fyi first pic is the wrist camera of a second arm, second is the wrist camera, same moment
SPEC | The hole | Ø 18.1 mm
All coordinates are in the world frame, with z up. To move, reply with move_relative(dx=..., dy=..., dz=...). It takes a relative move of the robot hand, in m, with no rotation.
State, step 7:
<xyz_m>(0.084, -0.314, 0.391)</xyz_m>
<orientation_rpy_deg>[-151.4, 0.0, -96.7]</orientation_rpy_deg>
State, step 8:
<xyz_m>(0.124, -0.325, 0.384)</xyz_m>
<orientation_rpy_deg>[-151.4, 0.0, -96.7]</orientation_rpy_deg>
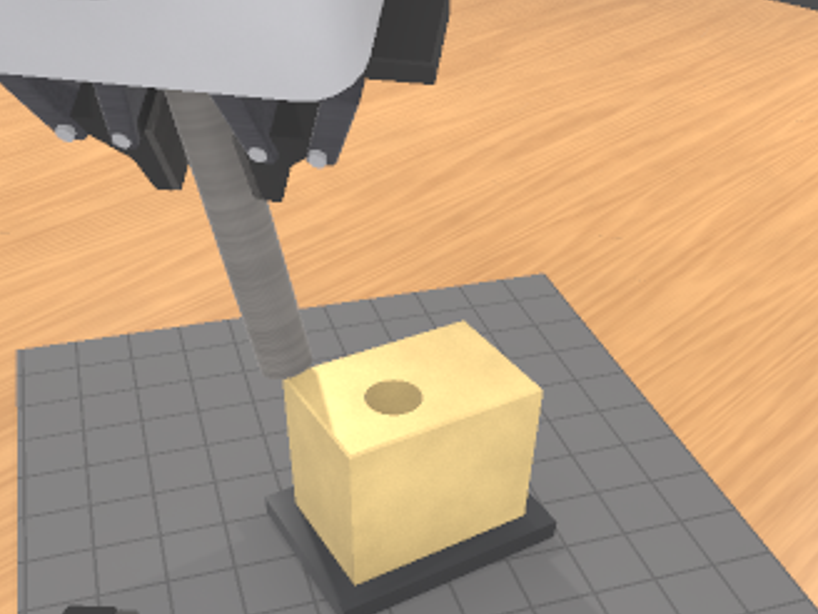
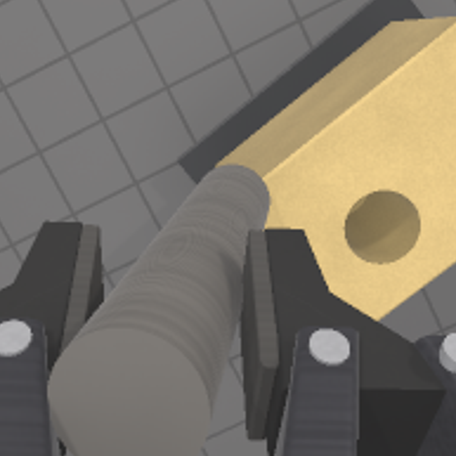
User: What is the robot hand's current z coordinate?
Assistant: 0.384 m
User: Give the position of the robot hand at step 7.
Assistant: (0.084, -0.314, 0.391)
